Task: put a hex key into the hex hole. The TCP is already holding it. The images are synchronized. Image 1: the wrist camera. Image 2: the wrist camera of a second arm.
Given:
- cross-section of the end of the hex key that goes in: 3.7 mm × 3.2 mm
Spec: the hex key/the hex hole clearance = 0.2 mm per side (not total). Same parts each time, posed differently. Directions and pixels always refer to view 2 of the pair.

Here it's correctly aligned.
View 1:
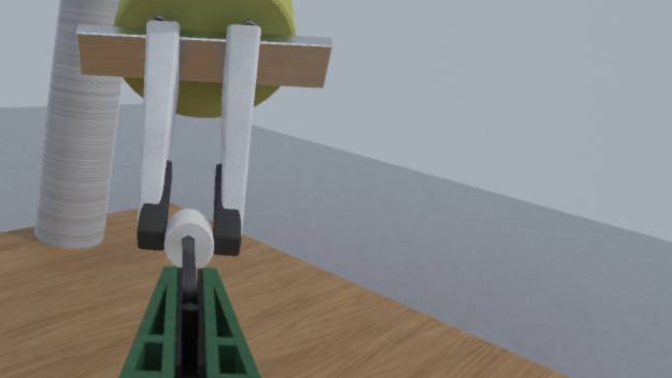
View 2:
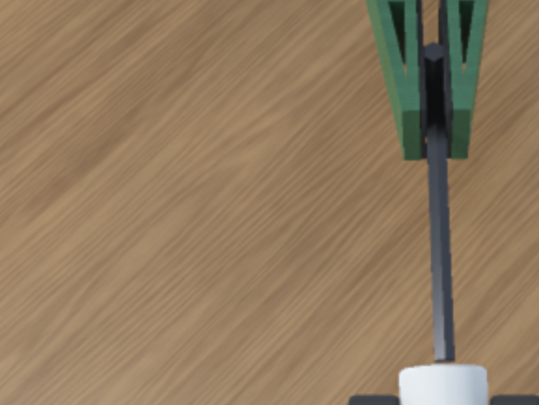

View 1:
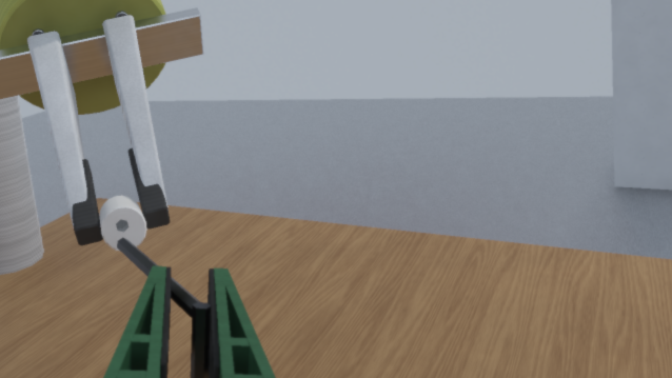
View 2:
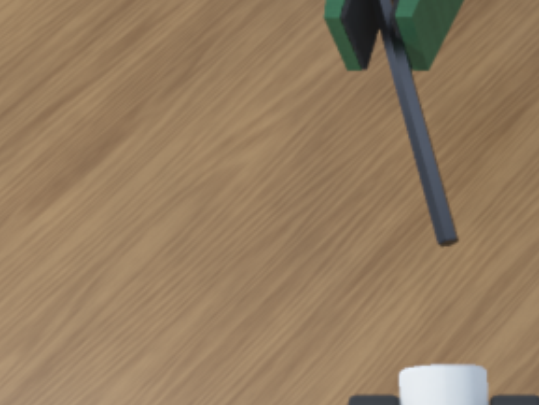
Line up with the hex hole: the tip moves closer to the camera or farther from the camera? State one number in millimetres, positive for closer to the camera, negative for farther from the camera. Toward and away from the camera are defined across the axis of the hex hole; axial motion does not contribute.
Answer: 0
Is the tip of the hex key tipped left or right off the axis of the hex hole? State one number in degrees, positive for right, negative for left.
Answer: 12.4
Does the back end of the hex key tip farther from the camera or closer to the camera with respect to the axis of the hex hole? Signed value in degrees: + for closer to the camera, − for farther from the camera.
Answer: -3.1
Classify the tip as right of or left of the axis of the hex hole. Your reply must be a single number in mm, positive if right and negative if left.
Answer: 1
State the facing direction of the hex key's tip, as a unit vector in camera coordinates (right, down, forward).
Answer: [0.25, 0.93, -0.27]

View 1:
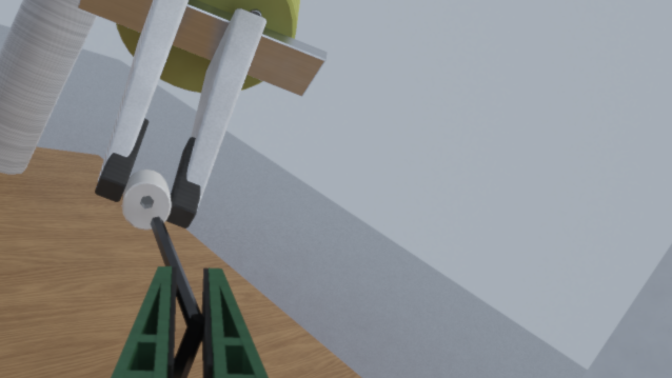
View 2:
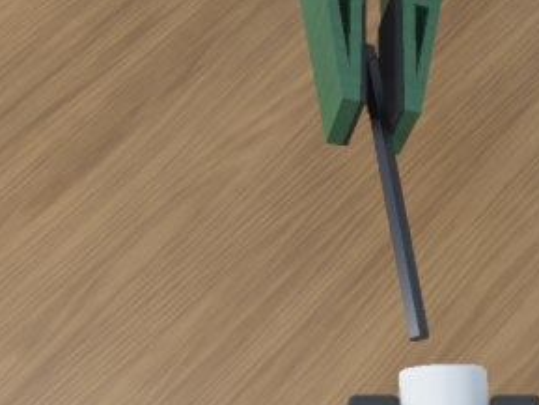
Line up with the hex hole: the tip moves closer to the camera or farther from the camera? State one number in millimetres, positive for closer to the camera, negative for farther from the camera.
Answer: 3
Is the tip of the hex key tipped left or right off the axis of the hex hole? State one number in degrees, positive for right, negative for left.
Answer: 8.6
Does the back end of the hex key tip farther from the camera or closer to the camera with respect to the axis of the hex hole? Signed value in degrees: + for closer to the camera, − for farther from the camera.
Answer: -3.0
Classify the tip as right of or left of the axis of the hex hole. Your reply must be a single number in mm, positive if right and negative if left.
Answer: -4
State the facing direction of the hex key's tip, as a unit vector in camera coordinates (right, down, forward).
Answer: [0.19, 0.94, -0.27]

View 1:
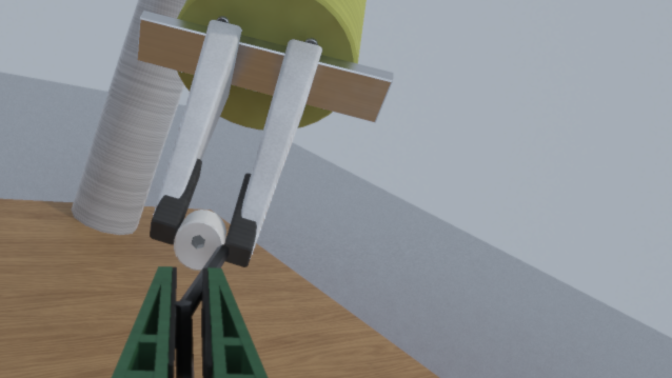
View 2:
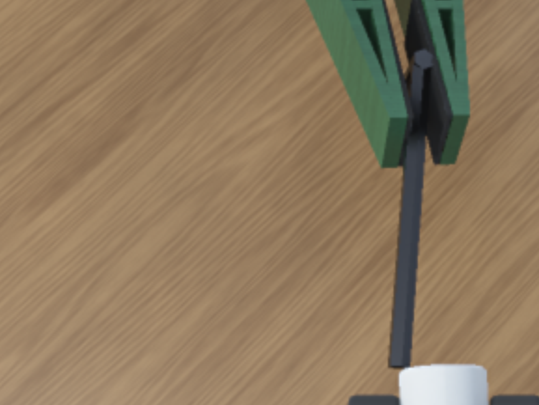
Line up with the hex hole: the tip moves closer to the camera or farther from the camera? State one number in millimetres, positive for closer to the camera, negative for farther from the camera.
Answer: 0
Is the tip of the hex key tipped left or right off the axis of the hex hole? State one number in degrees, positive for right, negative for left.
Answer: -5.6
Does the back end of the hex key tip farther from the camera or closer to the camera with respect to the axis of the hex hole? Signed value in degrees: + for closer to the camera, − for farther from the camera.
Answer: -0.1
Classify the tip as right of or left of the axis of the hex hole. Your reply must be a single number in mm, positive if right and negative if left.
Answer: -7
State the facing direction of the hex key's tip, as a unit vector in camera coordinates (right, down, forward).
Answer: [-0.06, 0.97, -0.23]

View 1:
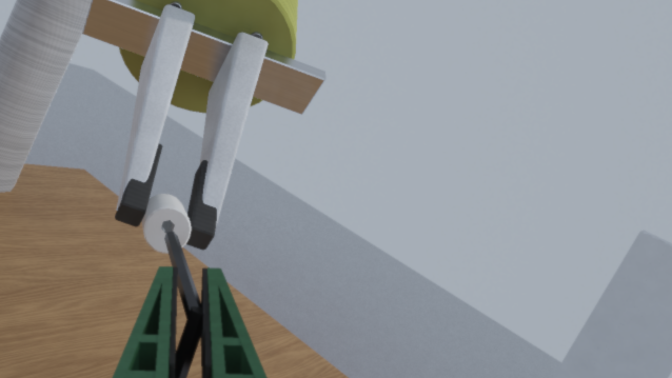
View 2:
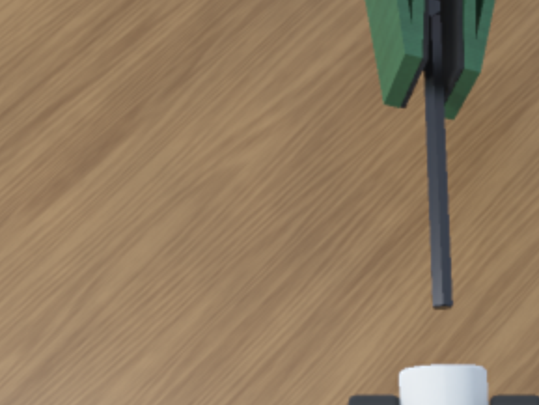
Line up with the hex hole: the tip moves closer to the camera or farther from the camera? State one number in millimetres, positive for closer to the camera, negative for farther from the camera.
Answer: 0
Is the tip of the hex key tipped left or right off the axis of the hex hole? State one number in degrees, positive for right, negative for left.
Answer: 0.2
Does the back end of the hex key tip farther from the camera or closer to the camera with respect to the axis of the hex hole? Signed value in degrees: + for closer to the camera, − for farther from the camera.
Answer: 0.0
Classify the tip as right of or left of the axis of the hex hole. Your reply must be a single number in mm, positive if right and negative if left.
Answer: 0
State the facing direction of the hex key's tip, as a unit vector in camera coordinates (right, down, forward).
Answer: [0.04, 0.97, -0.23]
